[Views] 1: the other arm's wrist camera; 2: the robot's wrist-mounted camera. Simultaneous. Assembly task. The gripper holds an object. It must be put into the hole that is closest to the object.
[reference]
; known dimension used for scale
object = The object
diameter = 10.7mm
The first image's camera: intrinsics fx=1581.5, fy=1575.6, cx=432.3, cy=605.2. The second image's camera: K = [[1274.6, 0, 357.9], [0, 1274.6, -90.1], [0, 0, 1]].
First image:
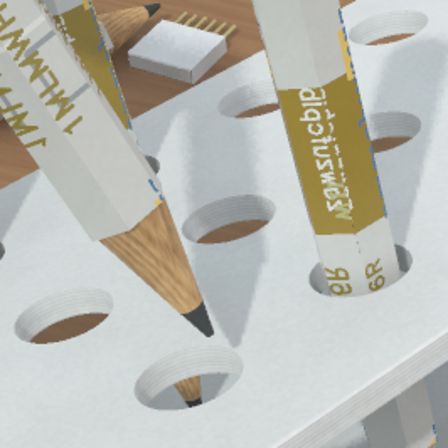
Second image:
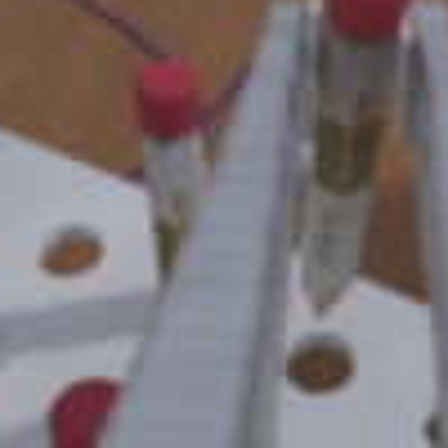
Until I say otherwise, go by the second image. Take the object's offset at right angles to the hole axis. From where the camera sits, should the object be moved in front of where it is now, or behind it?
in front

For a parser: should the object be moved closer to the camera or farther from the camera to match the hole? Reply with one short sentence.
It should be moved closer to the camera.

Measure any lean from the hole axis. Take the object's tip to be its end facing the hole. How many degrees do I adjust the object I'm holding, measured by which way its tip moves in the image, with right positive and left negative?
4.3°

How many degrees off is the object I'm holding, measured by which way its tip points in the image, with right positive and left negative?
-4.3°

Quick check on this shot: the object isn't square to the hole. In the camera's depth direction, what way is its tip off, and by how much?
Away from the camera, 15.1°

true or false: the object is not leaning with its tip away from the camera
false

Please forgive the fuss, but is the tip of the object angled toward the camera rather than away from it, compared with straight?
No
